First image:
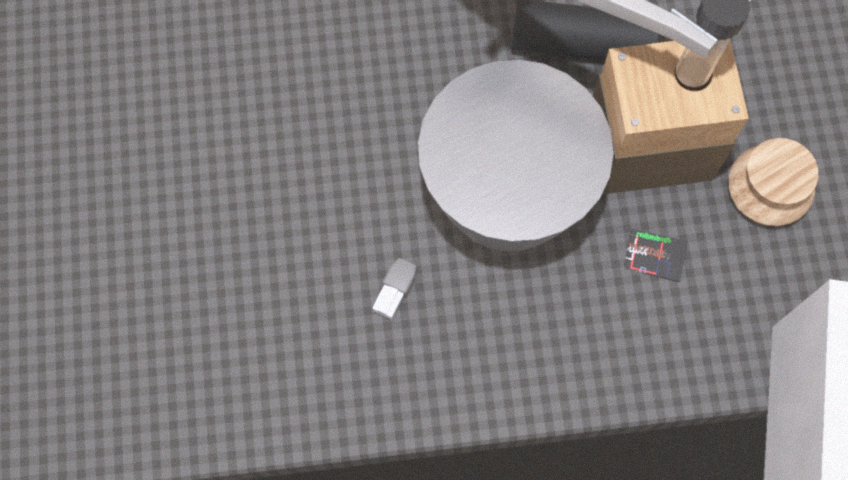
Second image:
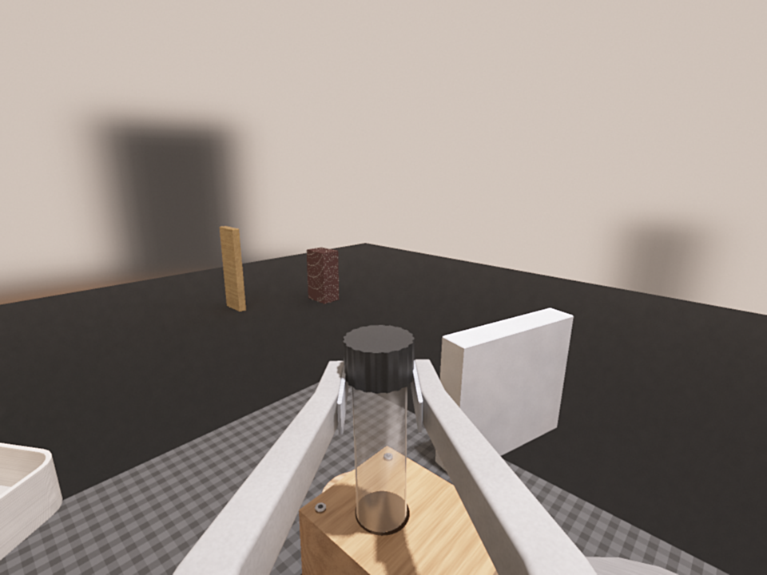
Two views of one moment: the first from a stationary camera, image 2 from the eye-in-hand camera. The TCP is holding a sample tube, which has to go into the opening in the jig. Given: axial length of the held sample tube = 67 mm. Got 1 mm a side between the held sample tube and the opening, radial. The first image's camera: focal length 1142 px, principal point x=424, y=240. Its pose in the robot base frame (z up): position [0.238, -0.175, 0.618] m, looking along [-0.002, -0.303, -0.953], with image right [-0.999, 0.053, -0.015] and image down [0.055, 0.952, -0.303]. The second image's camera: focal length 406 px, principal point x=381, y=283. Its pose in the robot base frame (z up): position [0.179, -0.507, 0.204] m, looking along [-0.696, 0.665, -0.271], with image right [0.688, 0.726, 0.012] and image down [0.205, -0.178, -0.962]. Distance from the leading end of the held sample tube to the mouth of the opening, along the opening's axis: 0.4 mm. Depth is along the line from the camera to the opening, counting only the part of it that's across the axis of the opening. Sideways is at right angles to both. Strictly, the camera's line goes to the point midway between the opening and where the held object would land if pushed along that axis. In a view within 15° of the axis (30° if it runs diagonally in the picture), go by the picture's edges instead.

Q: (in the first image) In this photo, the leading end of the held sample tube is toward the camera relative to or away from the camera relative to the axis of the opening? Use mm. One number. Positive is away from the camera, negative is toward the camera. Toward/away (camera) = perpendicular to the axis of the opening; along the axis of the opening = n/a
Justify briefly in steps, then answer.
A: The first image: tip at x=692, y=72, opening at x=693, y=74
The second image: tip at x=381, y=513, opening at x=382, y=511
Let g be the gap along the axis, d the offset away from the first image's camera, and s the offset to the right in the first image
s ≈ -0.8 mm
In the first image it looks 0.7 mm out along the axis: 0.48 g + 0.88 d = 0.7
In the second image it looks -0.4 mm out along the axis: 0.71 g - 0.18 d + 0.69 s = -0.4
Solving: g = 0.4 mm, d = 0.6 mm
=> 0.6

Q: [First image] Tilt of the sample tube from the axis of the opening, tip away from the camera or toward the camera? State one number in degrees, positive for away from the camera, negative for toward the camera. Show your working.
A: If it were straight, the sample tube would be seen about 29° from end-on
It's seen about 30° from end-on
Its top leans 30 - 29 = 1° away from the camera, so its tip points toward the camera
=> -1
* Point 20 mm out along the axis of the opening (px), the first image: x=702, y=56
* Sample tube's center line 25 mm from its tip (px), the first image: x=704, y=48
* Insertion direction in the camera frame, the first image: [0.01, 0.30, 0.95]
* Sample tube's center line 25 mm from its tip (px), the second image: x=380, y=452
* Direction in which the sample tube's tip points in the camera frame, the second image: [0.01, 0.96, 0.26]
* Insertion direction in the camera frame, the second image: [-0.01, 0.96, 0.27]
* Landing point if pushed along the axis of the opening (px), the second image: x=381, y=513
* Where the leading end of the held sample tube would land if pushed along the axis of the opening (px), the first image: x=692, y=72

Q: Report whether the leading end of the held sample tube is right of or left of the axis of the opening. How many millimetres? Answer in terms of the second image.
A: Left, 0.3 mm
